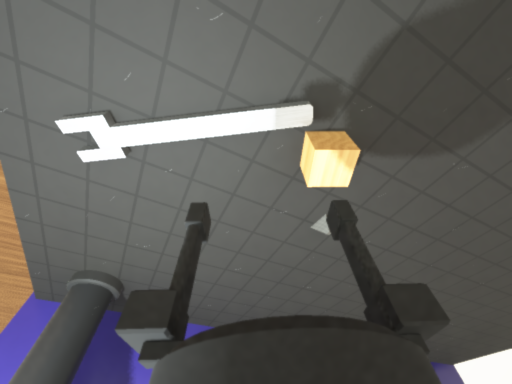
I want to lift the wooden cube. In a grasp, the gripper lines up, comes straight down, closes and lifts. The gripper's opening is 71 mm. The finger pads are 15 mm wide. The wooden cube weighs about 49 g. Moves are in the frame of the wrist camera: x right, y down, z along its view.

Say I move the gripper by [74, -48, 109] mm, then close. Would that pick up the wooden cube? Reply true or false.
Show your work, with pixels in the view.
Open fingertips: [298, 159] and [362, 158]
Their height above the table: 20 mm
Way in: clear.
The fingers overlap it by 24 mm from their tips.
Width at the pads: 43 mm
Once gripped, the pads press on it head-on.
Weight: about 49 g
Center of mass: [326, 158], 2 mm horizontally from the middle of where it's gripped
The pads can hold that.
Answer: true
